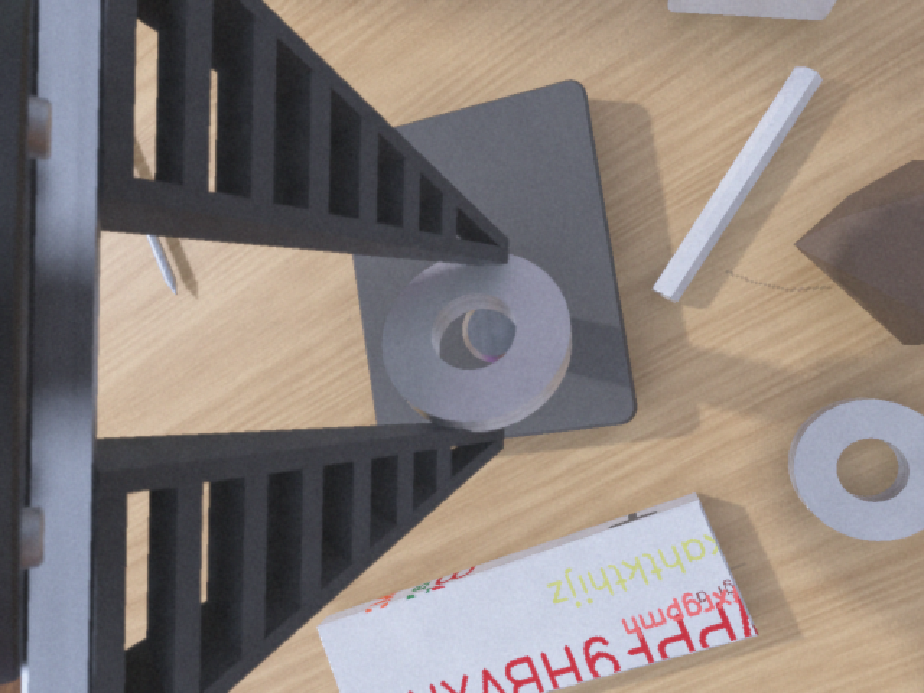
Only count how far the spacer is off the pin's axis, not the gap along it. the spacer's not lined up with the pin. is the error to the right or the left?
to the right
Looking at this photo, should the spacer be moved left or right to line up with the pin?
It should be moved left.
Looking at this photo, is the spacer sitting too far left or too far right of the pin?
It's sitting too far right.
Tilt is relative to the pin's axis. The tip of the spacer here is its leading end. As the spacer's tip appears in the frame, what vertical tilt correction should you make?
Tip tilted up
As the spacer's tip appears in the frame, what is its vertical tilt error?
Tip tilted down
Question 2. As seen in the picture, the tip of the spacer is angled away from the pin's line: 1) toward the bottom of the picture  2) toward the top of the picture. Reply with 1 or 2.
1
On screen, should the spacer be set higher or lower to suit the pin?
higher
